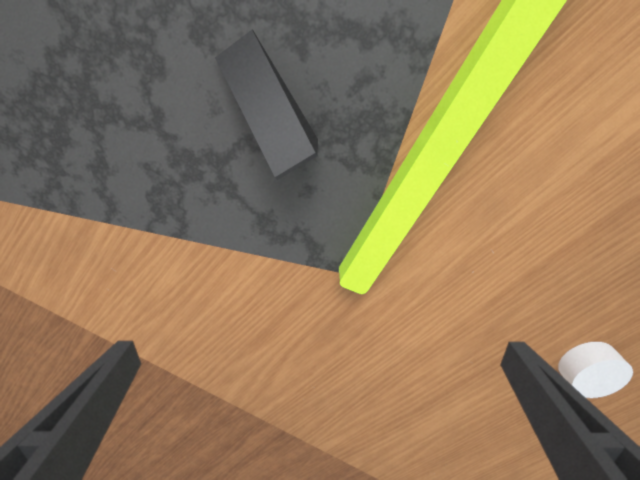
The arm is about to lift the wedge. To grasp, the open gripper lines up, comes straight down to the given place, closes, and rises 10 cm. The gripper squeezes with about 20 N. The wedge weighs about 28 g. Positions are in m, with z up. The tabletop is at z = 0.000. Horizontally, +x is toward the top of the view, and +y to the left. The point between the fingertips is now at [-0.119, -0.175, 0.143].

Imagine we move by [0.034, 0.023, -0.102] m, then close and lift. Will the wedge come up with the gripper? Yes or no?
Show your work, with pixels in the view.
Open fingertips: [173, 127] and [368, 128]
Their height above the table: 0.041 m
Way in: clear.
Between the pads: nothing. They close 0.009 m short of it.
Answer: No

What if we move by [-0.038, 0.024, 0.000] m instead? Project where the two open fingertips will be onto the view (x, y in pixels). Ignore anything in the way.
[89, 441] and [390, 442]
